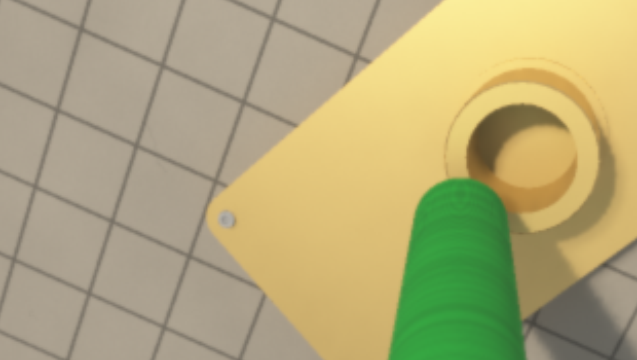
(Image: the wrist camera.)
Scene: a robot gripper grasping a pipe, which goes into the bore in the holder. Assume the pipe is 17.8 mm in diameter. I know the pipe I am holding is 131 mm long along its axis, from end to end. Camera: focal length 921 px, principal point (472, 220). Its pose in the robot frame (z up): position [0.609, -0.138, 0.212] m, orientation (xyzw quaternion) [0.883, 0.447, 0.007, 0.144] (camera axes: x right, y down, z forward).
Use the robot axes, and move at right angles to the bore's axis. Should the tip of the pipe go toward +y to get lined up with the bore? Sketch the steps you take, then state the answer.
Move to the right ≈ 10.7 mm, along [0.60, 0.80, 0.00]
Move toward the bottom of the picture ≈ -10.7 mm, along [0.80, -0.60, 0.00]
y: 10.7 × 0.8 + -10.7 × -0.6 = 15.0 mm
Answer: Yes
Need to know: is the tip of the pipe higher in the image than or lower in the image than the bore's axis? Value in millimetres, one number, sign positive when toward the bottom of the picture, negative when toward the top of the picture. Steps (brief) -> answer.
Leading end at (460, 223), bore at (521, 159)
Gap along the axis ≈ 9.2 mm
Pushed straight in, it lands at (466, 210)
Its miss has a component of 53.1 px toward the bottom of the picture
Scale that way ≈ 4.98 px/mm
Offset = 53.1 / 4.98 = 10.7 mm
Answer: 10.7
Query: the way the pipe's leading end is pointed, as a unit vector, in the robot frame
[-0.11, -0.07, -0.99]
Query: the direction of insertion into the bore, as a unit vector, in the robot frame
[0.00, 0.00, -1.00]
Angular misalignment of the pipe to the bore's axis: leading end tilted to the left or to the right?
Left
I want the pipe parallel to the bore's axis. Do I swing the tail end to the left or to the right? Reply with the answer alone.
Left
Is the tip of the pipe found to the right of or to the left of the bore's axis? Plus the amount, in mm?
Left, 10.7 mm
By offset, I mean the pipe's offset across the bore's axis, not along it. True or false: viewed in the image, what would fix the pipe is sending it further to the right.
True
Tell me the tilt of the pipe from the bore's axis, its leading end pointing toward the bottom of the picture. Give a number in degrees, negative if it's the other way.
-3
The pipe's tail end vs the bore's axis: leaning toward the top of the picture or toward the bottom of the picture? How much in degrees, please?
Down, 3°
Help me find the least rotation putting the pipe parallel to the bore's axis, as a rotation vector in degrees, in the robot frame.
[4, -6, 0]
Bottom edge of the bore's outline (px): (520, 213)
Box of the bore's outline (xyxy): [466, 103, 577, 213]
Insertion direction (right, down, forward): [0.12, -0.26, 0.96]
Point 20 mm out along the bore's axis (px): (513, 182)
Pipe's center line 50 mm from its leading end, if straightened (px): (413, 320)
